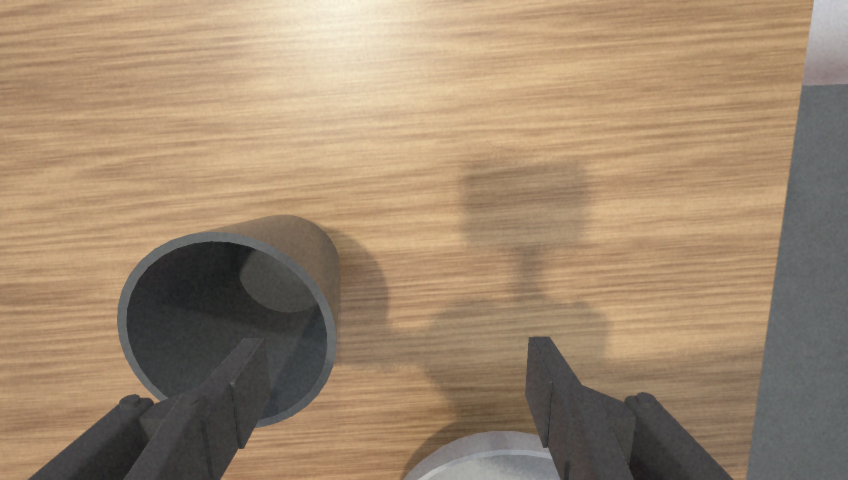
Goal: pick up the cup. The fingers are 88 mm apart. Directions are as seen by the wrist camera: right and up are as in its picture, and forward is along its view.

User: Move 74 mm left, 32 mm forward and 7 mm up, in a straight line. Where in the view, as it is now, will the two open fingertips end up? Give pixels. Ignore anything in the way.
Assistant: (113, 329) and (327, 328)

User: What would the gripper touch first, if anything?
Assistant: The cup
